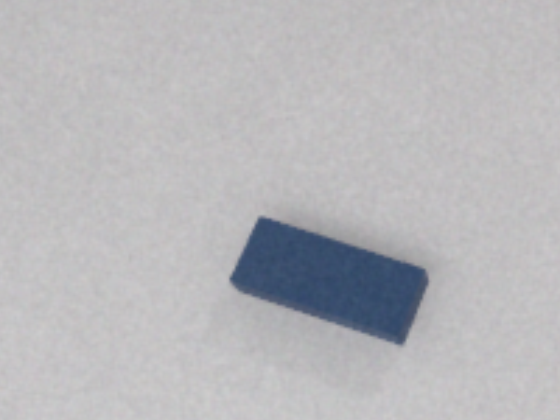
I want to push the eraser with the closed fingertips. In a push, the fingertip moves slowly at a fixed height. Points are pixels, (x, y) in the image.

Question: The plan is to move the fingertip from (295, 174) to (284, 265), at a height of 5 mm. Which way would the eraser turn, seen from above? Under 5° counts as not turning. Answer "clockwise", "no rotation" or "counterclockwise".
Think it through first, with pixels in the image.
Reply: In the image, it goes mostly down.
The center of mass is at (330, 280).
The push's line passes left of the center of mass.
Pushing down, left of the center of mass, turns it counterclockwise.
Answer: counterclockwise
